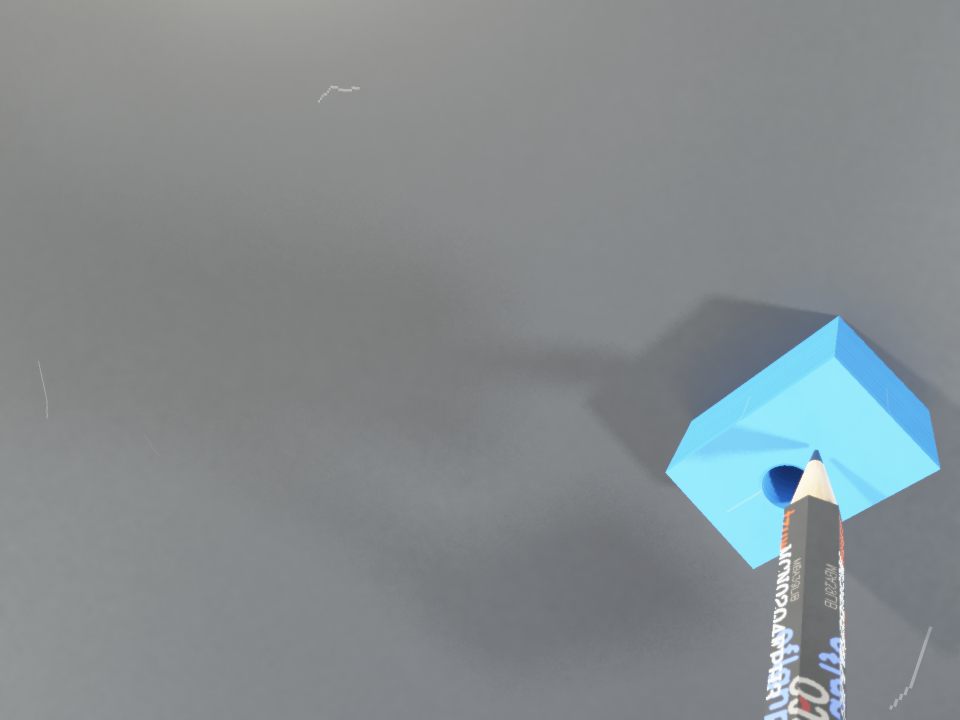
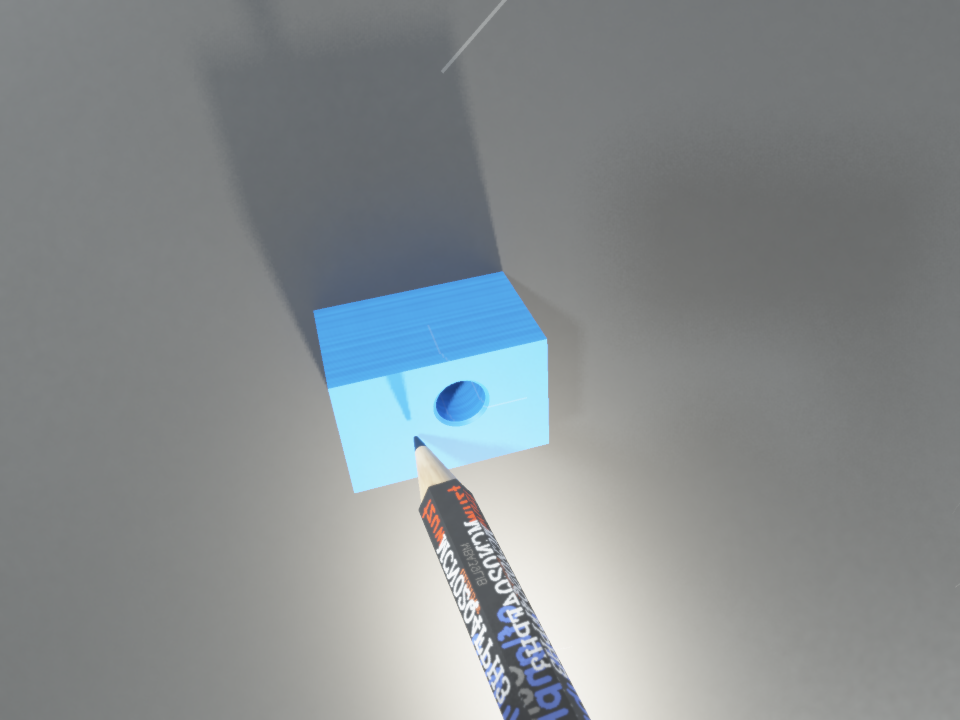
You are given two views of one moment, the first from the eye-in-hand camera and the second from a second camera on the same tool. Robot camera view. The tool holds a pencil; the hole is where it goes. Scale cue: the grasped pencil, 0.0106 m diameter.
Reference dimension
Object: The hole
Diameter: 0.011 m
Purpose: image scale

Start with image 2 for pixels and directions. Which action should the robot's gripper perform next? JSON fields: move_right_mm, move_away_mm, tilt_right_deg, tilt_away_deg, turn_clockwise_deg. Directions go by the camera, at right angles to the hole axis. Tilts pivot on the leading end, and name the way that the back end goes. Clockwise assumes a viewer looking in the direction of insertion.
{"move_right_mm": 11.7, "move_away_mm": -2.7, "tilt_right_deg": -5, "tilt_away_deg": 6, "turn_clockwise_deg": 0}
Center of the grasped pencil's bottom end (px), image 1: (816, 451)
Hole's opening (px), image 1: (788, 489)
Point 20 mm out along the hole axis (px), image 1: (779, 537)
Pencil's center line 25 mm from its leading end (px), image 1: (813, 527)
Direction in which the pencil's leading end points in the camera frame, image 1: [0.40, -0.44, 0.80]
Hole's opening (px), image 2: (461, 403)
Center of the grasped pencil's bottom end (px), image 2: (415, 437)
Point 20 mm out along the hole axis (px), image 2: (488, 466)
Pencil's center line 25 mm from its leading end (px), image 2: (449, 510)
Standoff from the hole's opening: 2.1 mm
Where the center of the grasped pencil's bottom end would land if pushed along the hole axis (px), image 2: (413, 431)
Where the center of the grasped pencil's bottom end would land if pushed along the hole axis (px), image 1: (816, 447)
